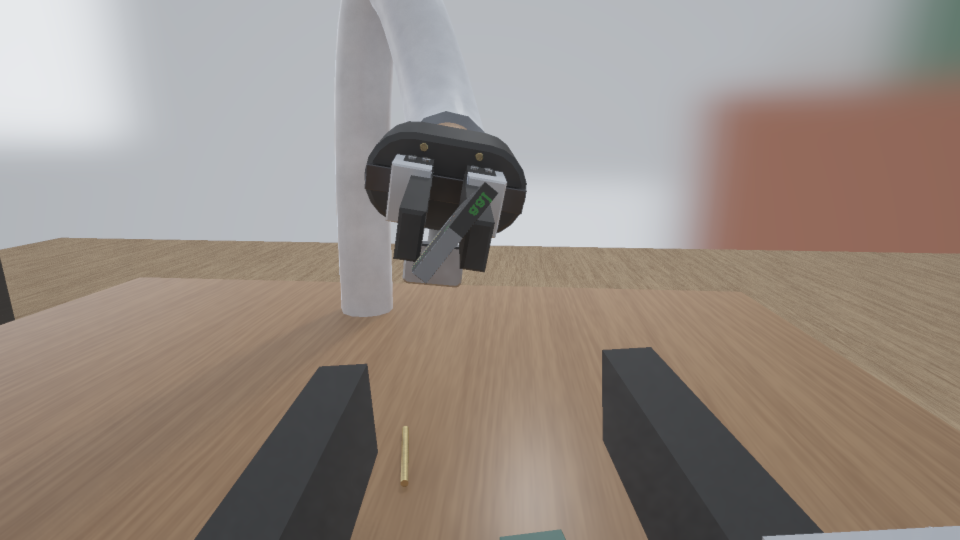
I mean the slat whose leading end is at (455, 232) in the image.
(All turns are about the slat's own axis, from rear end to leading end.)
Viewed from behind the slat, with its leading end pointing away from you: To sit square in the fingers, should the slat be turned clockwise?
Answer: yes
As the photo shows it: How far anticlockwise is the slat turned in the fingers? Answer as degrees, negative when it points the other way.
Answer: -30
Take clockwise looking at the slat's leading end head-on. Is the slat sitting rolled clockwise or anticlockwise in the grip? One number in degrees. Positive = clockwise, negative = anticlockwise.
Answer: 30
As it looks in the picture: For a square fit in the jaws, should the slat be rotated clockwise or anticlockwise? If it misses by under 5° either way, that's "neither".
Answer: anticlockwise
